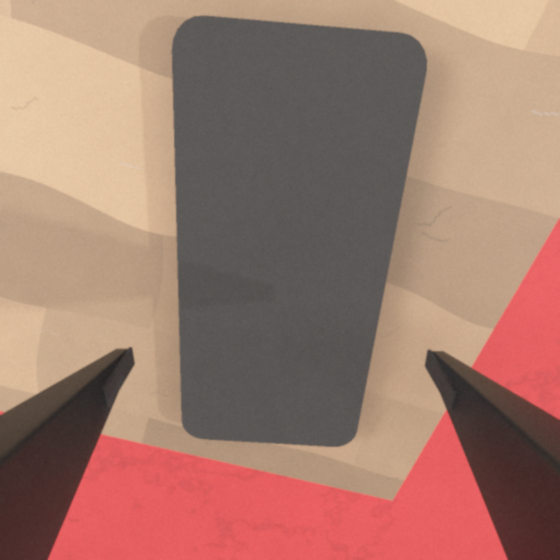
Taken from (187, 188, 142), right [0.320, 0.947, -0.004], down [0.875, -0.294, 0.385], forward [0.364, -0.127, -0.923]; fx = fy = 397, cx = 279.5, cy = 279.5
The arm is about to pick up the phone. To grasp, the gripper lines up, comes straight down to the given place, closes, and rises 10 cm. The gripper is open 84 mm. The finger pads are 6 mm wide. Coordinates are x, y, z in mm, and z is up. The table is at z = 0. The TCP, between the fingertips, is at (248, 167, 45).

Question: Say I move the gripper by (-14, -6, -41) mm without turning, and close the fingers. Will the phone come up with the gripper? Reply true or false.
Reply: false
